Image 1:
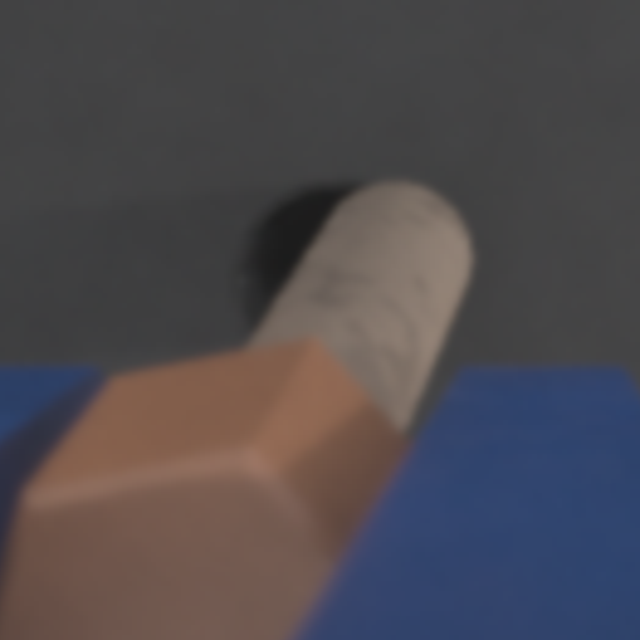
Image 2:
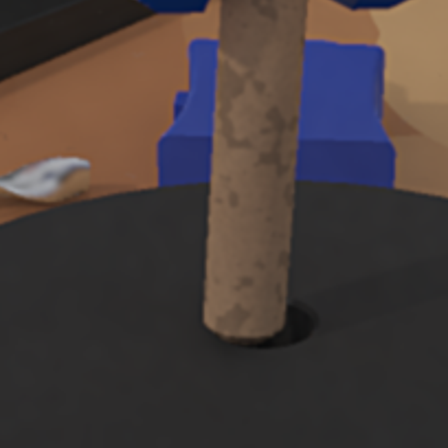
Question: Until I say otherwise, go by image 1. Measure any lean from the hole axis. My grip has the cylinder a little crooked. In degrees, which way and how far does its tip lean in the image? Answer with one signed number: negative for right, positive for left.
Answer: -5°
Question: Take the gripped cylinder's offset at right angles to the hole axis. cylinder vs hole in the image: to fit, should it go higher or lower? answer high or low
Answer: low
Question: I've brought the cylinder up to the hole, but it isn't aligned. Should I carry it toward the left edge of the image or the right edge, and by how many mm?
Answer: The left edge, 3.5 mm
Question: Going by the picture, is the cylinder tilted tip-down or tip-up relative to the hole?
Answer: tip-up
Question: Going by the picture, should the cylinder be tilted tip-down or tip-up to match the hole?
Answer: tip-down
